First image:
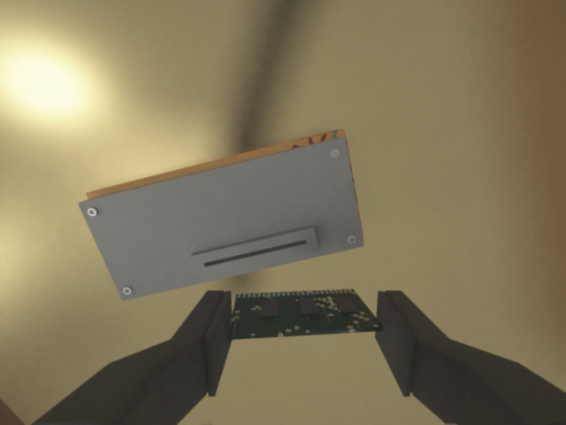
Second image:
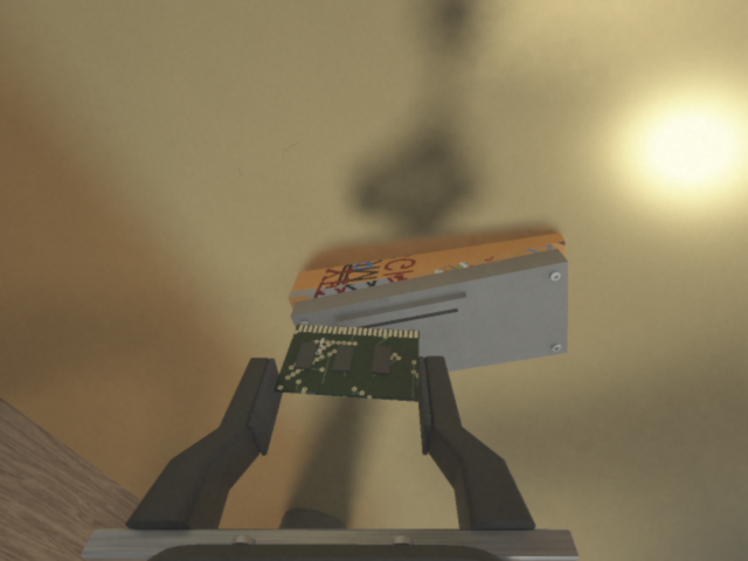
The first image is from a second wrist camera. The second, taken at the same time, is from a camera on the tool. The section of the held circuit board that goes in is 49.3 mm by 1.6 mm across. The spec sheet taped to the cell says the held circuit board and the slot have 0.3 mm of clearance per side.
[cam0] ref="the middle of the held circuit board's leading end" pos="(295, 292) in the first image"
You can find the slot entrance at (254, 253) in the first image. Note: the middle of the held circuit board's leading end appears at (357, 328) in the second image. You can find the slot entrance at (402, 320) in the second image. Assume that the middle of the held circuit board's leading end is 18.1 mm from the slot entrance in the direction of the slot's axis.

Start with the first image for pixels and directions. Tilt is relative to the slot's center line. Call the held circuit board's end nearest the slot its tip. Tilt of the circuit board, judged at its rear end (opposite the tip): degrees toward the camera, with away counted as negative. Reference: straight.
7.9°
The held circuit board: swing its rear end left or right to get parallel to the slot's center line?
left
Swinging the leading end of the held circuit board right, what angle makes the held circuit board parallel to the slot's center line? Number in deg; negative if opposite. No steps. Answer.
3.6
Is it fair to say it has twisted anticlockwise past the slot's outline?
No
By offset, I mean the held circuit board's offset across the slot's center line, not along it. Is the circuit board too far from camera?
Yes
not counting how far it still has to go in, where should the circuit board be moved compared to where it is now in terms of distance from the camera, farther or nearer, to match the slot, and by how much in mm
nearer, 9 mm
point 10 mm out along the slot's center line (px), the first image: (252, 262)
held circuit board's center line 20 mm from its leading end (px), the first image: (302, 316)
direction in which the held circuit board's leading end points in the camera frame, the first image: [-0.09, -0.14, 0.99]
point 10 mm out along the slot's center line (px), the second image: (403, 334)
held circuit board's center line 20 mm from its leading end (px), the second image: (349, 369)
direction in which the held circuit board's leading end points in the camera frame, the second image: [0.10, -0.65, 0.75]
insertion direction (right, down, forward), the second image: [0.03, -0.54, 0.84]
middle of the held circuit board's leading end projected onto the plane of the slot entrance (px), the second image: (360, 302)
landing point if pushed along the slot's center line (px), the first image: (294, 272)
